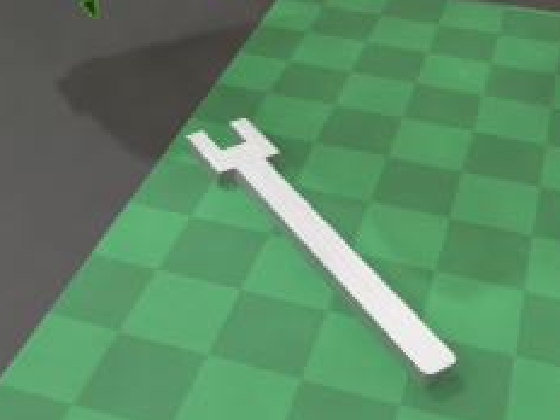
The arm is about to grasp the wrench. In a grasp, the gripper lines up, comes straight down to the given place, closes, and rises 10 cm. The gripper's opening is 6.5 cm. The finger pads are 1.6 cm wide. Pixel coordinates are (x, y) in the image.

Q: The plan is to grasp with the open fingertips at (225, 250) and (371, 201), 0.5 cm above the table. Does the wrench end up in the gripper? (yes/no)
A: yes
